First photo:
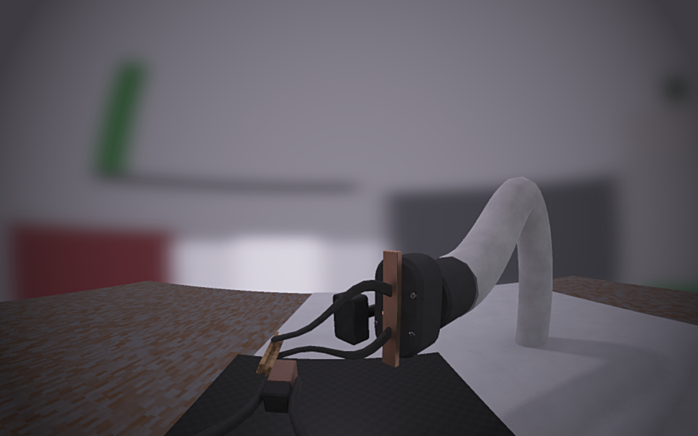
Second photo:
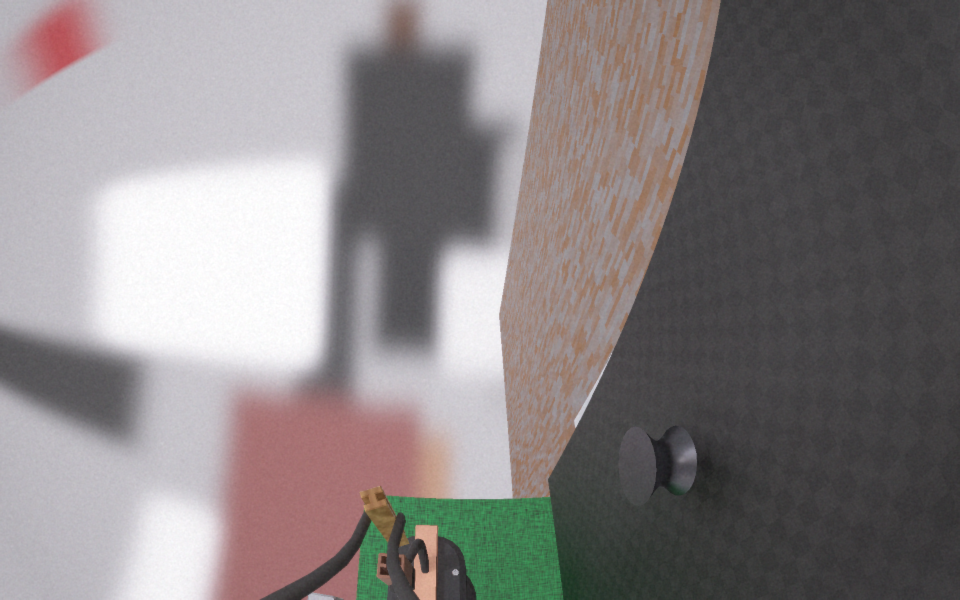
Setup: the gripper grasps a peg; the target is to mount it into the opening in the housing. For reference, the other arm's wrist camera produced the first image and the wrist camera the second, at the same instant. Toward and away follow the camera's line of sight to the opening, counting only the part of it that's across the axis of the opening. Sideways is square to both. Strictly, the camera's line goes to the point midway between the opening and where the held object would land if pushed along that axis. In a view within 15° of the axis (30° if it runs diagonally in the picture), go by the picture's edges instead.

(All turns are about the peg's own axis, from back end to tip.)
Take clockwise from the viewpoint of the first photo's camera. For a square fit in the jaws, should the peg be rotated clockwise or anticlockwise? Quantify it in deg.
Anticlockwise, 23°
